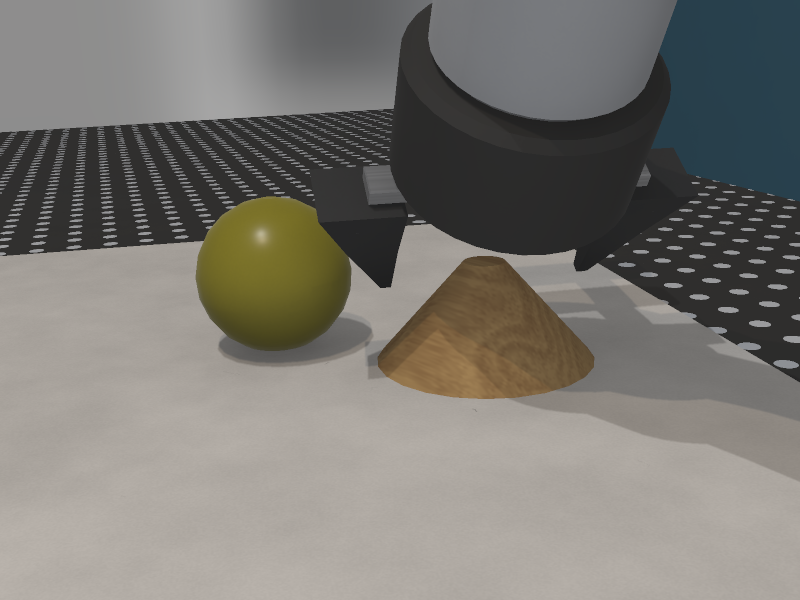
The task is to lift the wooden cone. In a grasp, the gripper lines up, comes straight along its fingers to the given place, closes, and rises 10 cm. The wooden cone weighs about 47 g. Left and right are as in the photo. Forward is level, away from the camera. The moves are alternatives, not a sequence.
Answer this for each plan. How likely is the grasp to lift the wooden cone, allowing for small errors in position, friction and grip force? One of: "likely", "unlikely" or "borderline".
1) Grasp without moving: unlikely
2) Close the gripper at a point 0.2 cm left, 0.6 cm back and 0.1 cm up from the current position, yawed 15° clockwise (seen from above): unlikely
